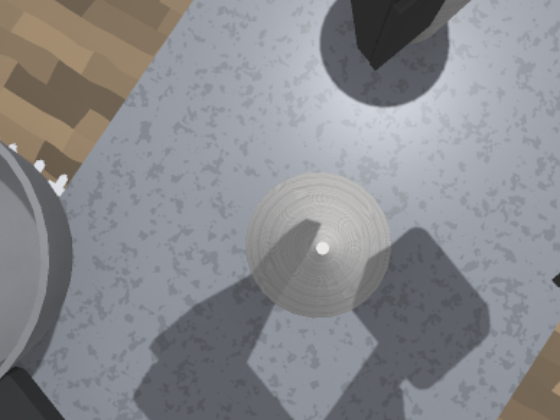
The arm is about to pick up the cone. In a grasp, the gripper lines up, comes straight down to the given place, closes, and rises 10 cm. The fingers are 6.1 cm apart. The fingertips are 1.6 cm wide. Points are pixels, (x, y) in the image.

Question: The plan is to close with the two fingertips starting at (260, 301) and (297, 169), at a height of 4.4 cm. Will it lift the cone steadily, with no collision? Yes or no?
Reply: No
